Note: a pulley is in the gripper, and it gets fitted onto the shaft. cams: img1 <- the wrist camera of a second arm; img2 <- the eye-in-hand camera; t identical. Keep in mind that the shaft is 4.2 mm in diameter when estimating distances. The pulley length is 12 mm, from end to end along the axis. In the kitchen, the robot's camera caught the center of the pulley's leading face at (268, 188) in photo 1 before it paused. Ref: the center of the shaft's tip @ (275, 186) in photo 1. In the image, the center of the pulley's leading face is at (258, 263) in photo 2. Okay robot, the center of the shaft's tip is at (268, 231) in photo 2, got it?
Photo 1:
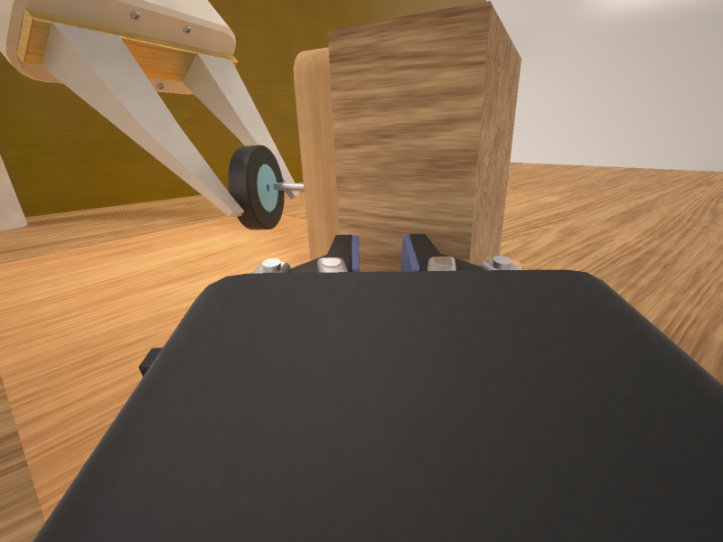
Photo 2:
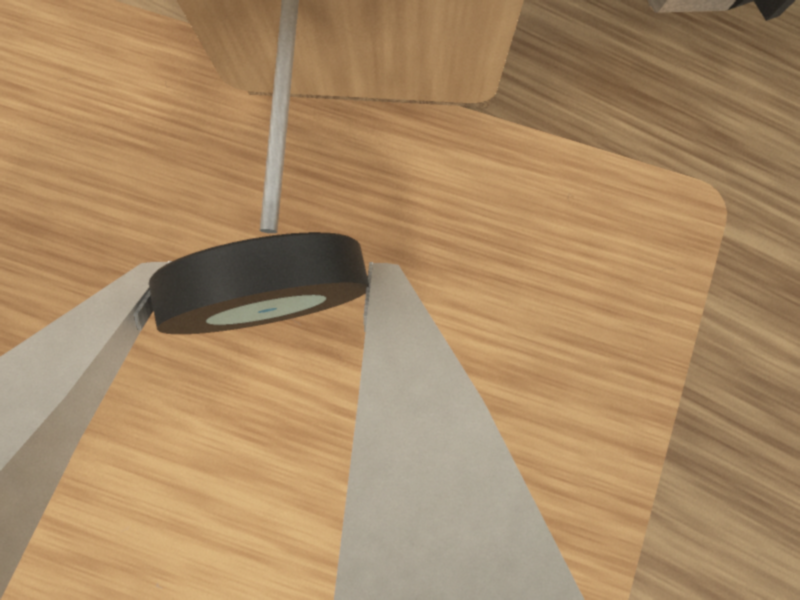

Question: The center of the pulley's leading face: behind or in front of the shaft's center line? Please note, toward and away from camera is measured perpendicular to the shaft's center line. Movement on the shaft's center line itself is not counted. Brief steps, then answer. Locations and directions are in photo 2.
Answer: Photo 2: leading end at (258, 263), shaft at (268, 231)
Photo 1: leading end at (268, 188), shaft at (275, 186)
Let g be the gap along the axis, d the offset away from photo 2's camera, and s the offset to the right in photo 2
s ≈ -1.7 mm
In photo 2 it looks 8.0 mm out along the axis: 0.97 g + 0.24 d = 8.0
In photo 1 it looks 1.4 mm across the axis (down is positive): 0.92 d + 0.39 s = 1.4
Solving: g = 7.7 mm, d = 2.2 mm
So: Behind
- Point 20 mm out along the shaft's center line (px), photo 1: (249, 185)
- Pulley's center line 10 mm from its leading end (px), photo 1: (253, 189)
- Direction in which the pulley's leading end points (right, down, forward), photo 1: [0.98, 0.00, -0.19]
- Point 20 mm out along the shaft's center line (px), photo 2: (260, 314)
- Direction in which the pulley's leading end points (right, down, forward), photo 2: [-0.22, -0.97, 0.12]
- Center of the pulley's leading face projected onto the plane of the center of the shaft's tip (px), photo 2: (261, 232)
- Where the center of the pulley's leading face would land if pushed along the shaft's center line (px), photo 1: (278, 188)
